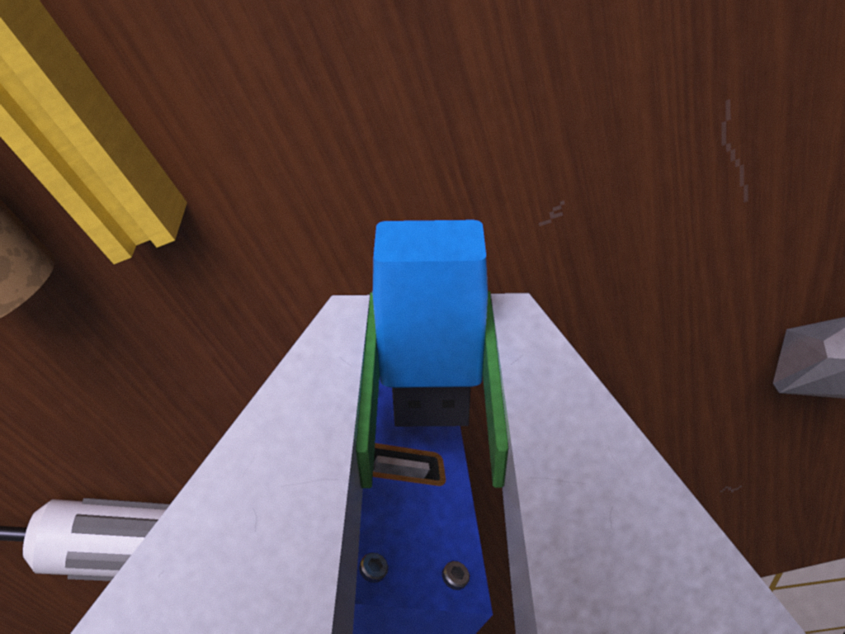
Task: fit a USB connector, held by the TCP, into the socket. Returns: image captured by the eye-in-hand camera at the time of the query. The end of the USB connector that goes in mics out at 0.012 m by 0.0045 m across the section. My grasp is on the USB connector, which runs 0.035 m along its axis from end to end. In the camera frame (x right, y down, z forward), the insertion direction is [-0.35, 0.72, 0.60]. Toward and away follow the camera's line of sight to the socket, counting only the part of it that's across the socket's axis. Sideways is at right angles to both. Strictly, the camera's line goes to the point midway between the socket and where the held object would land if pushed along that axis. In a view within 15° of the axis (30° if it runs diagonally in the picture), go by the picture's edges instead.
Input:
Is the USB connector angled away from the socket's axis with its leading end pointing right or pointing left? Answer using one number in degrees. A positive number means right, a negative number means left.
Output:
18.7

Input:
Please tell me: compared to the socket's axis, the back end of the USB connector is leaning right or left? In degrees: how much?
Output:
Left, 18.7°

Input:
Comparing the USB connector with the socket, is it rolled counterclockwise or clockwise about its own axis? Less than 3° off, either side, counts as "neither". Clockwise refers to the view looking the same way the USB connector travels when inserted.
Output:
Clockwise

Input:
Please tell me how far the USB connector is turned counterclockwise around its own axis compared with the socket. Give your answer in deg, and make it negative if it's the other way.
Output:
-5.4

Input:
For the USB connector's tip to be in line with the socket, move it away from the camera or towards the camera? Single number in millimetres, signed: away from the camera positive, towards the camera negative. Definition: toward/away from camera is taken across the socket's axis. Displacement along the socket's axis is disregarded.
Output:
0

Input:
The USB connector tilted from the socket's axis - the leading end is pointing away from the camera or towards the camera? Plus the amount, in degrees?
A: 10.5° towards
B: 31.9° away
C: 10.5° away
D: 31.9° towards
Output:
C

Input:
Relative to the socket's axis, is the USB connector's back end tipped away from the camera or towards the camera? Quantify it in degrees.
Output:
Towards, 10.5°

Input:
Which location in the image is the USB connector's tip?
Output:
(431, 416)

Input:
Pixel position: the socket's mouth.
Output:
(405, 464)

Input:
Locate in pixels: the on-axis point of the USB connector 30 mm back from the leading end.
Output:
(429, 270)

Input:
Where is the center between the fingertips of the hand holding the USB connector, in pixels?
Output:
(430, 310)

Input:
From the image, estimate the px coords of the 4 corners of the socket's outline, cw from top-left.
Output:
(370, 447), (437, 457), (440, 481), (371, 471)

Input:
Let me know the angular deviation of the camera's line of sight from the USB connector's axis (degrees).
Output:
39.7°

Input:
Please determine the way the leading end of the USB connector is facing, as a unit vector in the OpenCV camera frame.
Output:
[0.02, 0.75, 0.67]

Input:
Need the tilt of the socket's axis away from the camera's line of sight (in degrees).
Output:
41.6°

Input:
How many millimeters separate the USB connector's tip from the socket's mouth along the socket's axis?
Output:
13 mm

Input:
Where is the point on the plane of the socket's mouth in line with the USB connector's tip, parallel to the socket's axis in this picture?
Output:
(405, 463)

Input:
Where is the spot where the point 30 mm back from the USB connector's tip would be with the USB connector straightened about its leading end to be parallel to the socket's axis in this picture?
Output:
(509, 276)
